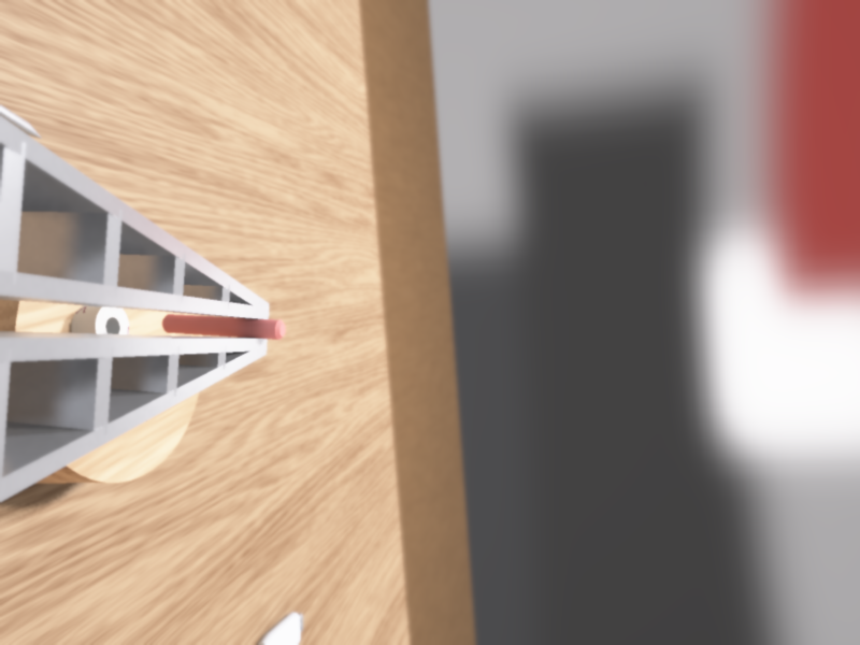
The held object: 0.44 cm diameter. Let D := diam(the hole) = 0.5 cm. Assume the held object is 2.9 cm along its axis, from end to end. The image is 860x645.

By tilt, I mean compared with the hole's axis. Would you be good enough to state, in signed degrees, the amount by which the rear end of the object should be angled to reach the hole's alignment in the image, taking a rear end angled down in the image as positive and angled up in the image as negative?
-6°
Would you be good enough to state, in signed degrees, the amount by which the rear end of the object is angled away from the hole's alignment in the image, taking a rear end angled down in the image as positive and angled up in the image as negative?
+6°
